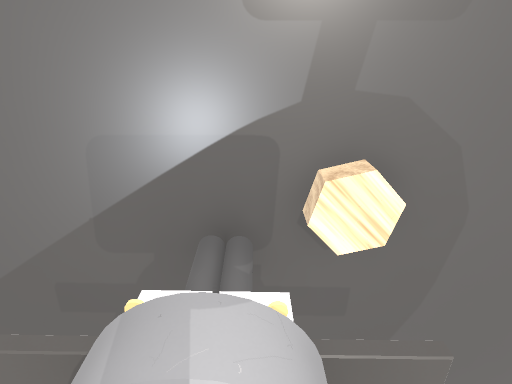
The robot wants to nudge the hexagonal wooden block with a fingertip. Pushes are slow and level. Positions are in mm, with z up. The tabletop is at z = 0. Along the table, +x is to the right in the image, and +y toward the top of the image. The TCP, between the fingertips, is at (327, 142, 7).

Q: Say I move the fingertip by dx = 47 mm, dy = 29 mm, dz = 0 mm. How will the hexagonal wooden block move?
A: It slides, and turns clockwise by about 45° (seen from above).

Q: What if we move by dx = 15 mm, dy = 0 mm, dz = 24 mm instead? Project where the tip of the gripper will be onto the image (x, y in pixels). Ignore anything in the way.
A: (262, 296)
